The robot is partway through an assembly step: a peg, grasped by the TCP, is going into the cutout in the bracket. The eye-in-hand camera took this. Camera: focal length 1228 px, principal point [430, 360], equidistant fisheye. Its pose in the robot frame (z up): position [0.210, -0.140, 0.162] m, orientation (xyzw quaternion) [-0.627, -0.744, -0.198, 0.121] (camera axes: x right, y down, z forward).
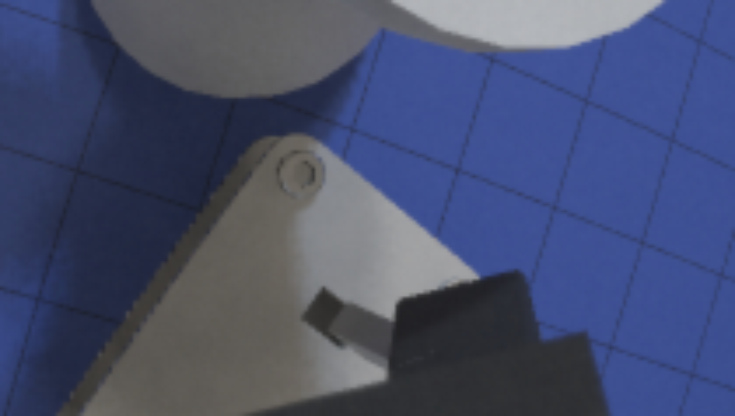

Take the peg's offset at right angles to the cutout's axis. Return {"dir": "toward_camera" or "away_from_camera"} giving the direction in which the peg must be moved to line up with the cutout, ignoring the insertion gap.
{"dir": "away_from_camera"}
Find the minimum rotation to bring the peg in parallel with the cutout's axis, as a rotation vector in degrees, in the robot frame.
[6, -5, 0]
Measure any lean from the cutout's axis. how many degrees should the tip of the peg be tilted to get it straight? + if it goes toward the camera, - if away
-7°
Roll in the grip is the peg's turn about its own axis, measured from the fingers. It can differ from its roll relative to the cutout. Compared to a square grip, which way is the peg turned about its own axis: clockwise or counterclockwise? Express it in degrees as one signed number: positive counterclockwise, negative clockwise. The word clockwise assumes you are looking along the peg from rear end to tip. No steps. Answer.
30
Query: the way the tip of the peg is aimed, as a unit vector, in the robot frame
[-0.08, -0.11, -0.99]
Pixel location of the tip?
[355, 330]
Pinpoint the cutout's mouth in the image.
[333, 318]
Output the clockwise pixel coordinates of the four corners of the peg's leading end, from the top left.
[347, 301], [383, 330], [363, 358], [327, 329]
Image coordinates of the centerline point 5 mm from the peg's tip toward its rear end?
[373, 338]
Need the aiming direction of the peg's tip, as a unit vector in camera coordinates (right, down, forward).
[-0.51, -0.24, 0.83]
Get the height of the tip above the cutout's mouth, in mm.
12.0 mm
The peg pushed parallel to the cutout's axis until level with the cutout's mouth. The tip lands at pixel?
[325, 320]
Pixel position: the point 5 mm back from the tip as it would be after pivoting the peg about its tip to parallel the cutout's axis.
[370, 334]
